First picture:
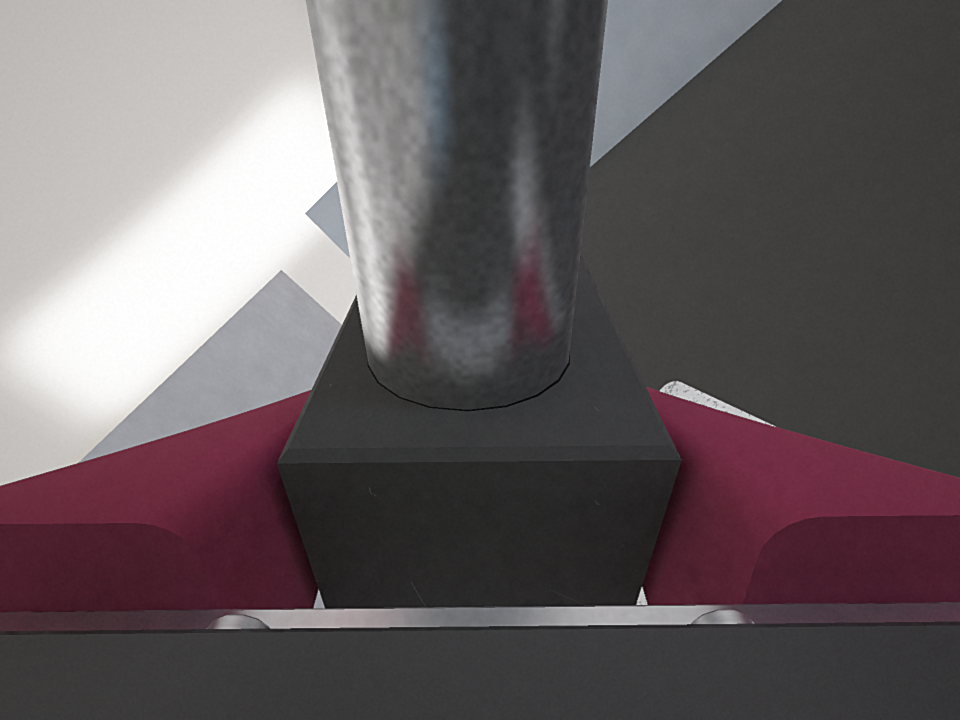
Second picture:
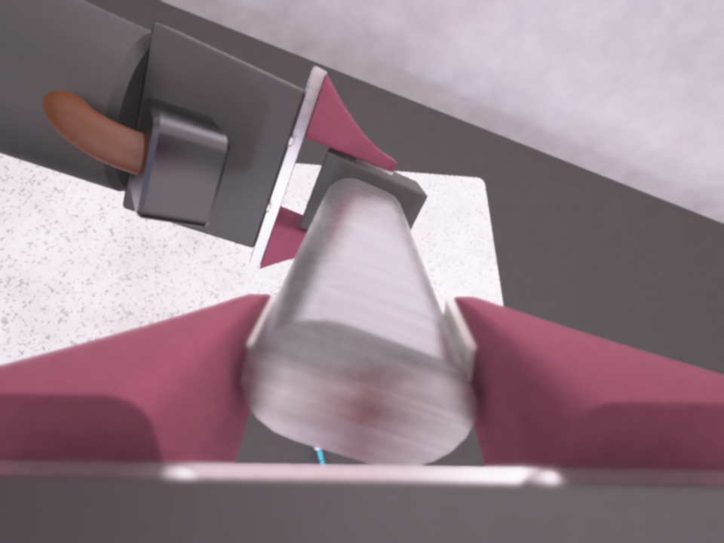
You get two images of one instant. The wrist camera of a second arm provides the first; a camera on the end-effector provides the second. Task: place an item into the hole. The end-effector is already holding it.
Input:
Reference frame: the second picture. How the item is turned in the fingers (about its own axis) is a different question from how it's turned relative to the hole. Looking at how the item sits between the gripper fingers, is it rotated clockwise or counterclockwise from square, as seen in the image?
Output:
Clockwise
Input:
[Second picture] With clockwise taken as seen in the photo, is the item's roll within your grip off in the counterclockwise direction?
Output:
No
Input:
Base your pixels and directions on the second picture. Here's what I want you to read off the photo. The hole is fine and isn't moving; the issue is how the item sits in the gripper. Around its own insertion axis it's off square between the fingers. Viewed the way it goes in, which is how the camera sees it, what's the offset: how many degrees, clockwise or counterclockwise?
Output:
23 degrees clockwise
